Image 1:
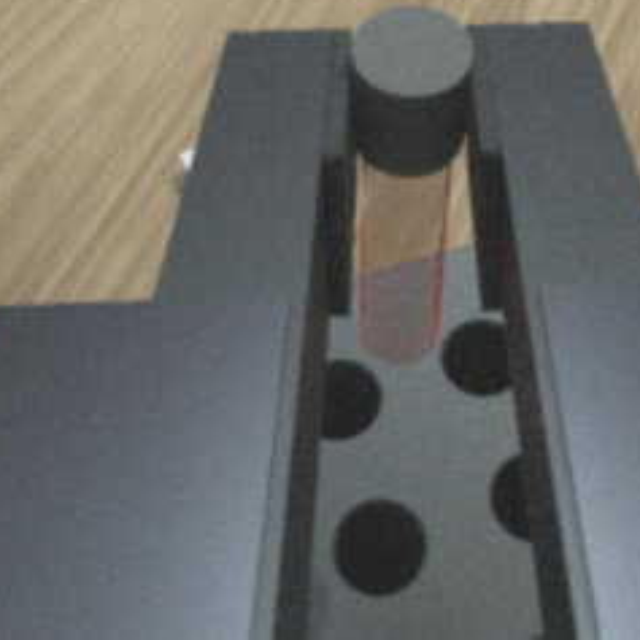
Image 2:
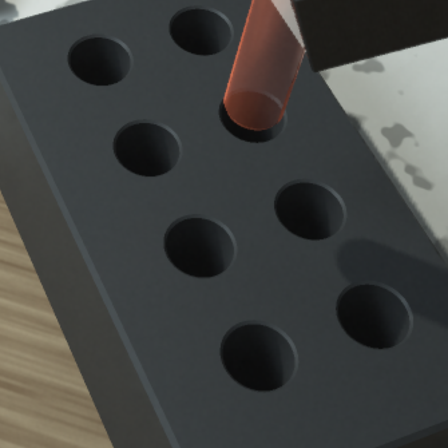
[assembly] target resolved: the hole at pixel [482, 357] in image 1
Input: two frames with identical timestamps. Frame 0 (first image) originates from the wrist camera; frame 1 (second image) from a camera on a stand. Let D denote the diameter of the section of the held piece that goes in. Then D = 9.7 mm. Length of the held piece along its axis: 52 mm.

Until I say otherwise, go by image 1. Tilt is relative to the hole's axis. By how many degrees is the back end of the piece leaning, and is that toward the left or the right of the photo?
3°, toward the right.
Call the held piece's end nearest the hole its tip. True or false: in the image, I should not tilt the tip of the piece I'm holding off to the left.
True
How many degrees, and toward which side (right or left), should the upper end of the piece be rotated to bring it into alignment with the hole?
3° to the left
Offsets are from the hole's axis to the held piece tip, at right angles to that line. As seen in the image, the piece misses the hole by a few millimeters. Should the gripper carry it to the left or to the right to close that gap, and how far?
To the right, 11.1 mm
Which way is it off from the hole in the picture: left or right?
Left
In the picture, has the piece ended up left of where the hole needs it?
Yes
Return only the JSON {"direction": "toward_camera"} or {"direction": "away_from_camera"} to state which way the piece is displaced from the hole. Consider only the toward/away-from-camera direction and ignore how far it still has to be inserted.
{"direction": "toward_camera"}
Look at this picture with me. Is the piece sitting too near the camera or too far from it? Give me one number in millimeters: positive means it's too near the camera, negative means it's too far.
+12.9 mm
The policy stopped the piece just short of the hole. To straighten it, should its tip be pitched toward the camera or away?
Its tip should be pitched toward the camera.
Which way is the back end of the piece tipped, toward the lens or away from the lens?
Toward the lens
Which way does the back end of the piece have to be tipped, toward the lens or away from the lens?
Away from the lens
